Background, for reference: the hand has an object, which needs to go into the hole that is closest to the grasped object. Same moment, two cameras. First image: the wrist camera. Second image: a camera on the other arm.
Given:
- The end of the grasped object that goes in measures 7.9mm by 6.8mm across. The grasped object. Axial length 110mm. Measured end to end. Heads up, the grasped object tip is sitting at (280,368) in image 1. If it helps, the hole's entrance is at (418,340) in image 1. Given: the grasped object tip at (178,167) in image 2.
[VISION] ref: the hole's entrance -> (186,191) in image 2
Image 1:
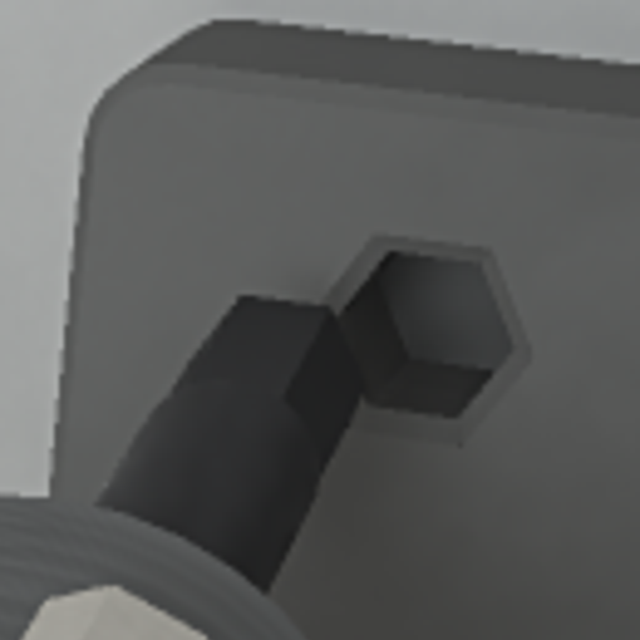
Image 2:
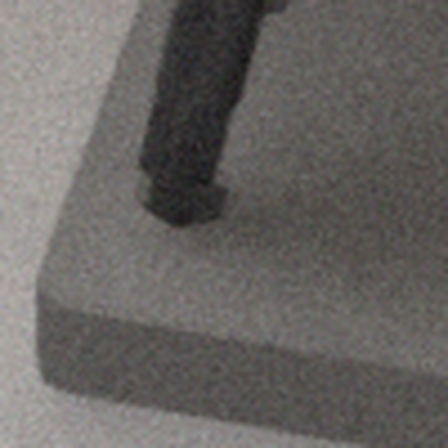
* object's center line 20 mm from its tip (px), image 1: (167,574)
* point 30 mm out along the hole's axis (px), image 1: (242,536)
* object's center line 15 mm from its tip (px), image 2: (210,41)
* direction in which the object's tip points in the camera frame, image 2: [-0.22, 0.77, 0.60]
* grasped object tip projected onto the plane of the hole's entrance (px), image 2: (176,224)
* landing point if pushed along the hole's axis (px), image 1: (319,329)
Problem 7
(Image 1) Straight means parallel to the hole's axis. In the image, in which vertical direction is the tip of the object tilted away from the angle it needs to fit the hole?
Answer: Up
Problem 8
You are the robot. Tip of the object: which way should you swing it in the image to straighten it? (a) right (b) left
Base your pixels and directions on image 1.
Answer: a
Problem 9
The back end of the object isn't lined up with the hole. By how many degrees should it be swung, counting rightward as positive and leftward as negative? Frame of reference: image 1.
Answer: -2°
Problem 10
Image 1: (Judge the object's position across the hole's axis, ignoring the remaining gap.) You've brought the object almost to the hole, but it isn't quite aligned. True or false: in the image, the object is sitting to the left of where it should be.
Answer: True
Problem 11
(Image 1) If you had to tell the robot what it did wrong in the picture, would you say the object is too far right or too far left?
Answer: I'd say it's too far left.
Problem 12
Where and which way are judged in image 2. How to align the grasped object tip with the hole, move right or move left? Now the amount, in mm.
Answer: right, 0.8 mm
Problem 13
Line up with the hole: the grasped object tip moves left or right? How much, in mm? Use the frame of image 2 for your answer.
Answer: right, 0.8 mm
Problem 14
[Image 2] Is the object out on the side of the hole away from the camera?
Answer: No
